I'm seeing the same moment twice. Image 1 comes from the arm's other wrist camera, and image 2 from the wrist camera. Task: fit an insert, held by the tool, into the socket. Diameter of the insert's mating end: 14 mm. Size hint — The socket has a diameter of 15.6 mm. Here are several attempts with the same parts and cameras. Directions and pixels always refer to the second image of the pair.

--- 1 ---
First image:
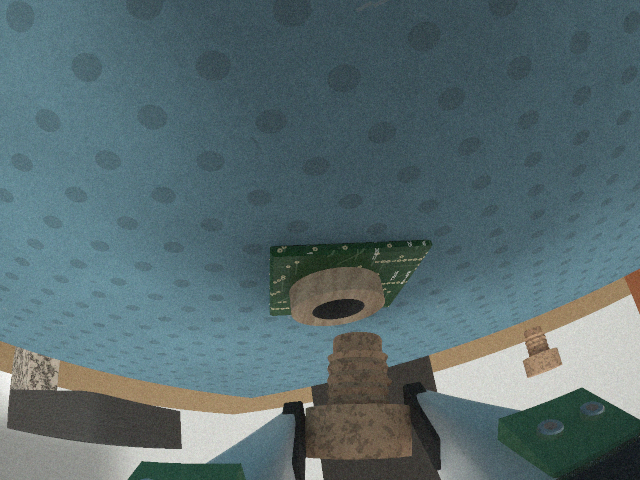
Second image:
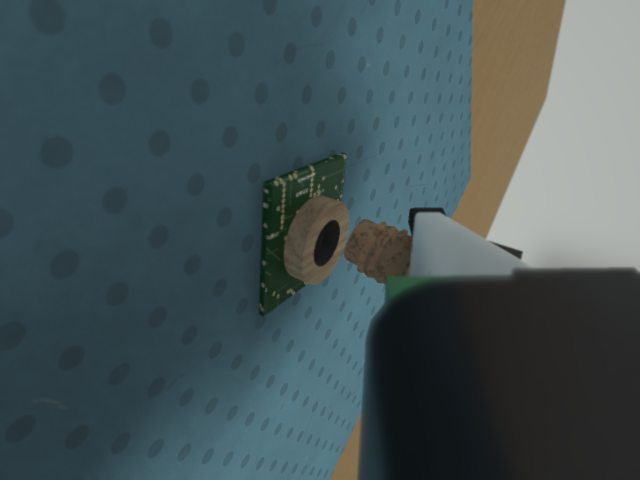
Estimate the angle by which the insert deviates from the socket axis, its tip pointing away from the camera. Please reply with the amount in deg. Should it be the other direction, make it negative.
-5
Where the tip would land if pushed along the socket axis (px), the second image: (330, 229)
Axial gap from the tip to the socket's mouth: 9 mm

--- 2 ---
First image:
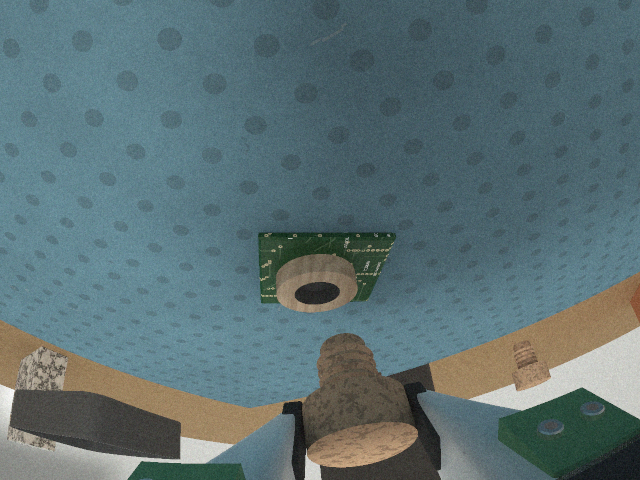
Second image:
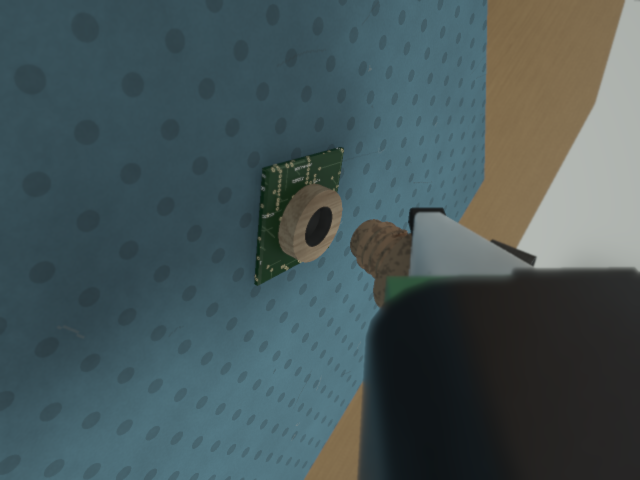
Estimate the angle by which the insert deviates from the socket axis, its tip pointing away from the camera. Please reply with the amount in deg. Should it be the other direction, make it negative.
15
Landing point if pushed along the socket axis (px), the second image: (316, 214)
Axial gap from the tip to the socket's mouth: 21 mm

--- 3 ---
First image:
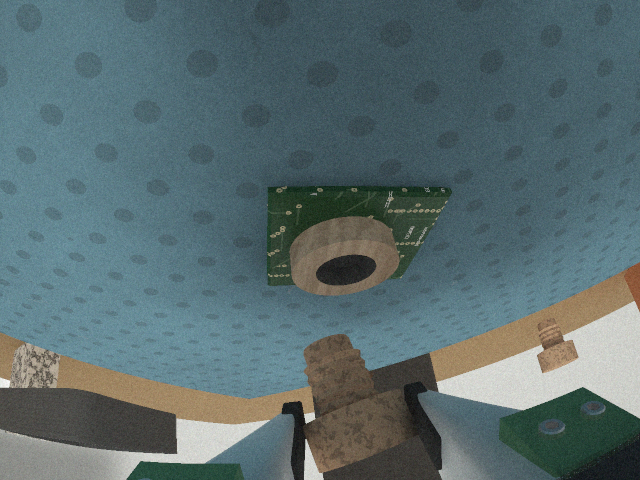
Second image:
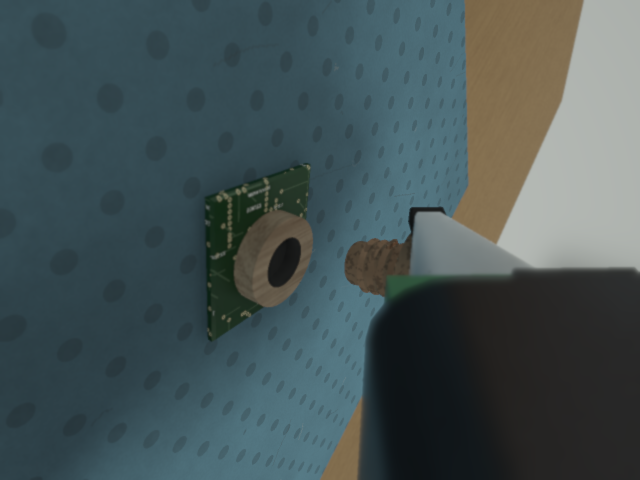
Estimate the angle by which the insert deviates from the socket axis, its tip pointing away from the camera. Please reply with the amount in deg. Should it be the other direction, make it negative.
9
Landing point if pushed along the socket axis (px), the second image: (324, 249)
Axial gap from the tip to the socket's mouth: 12 mm
